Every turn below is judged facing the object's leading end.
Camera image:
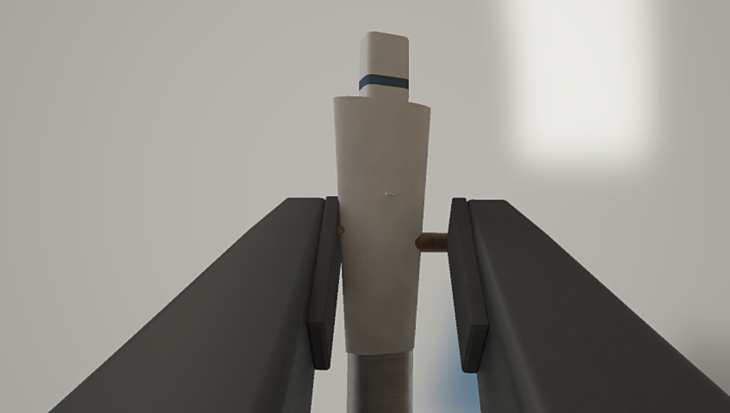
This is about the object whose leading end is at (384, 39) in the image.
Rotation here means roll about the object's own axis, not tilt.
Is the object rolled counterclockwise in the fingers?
Yes

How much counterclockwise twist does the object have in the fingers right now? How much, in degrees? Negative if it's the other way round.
23

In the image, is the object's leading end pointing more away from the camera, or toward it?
Away
